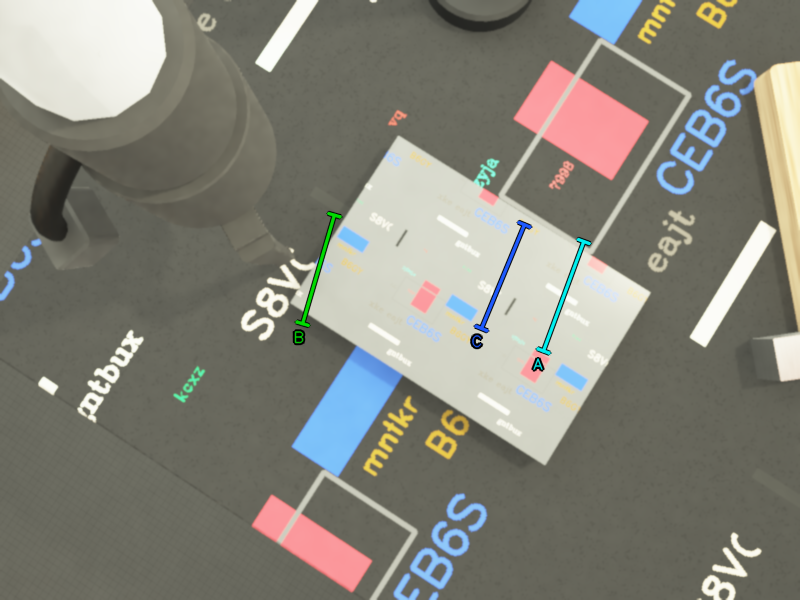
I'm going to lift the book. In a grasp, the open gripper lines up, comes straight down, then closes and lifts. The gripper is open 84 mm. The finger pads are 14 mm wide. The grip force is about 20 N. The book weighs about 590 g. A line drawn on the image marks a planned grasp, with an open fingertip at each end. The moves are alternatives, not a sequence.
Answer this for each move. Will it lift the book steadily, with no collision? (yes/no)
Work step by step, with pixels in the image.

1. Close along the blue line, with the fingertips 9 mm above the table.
Open fingertips: (481, 328) and (524, 224)
Way in: a finger hits the book at (520, 217).
Answer: no

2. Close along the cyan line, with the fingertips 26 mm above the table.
Open fingertips: (543, 350) and (583, 241)
Way in: clear.
Between the pads: nothing. They close 2 mm short of it.
Answer: no
